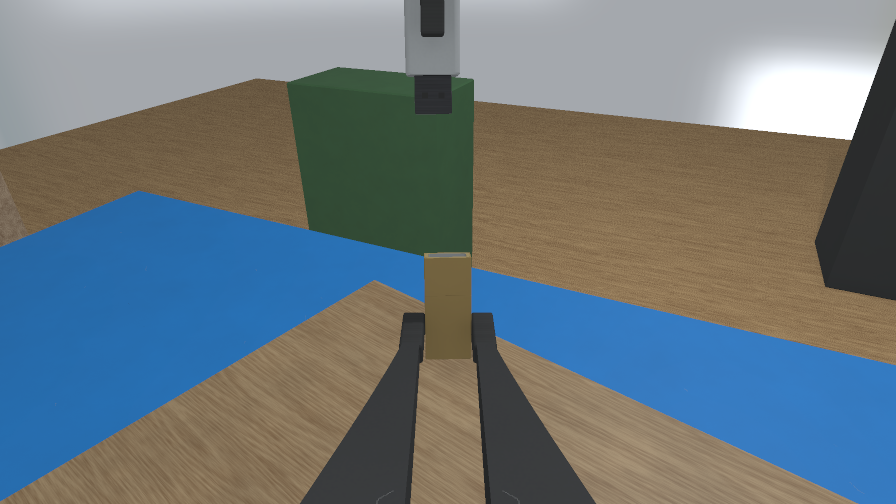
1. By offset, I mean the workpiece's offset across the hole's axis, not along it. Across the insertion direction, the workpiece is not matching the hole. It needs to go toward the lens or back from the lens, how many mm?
Toward the lens, 5 mm.

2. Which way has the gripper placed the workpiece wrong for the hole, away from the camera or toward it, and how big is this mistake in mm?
Away from the camera, 5 mm.

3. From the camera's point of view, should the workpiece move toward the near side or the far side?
Toward the near side.

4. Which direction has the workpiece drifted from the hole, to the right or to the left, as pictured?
It has drifted to the left.

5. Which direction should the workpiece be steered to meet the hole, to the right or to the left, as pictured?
It should be steered to the right.
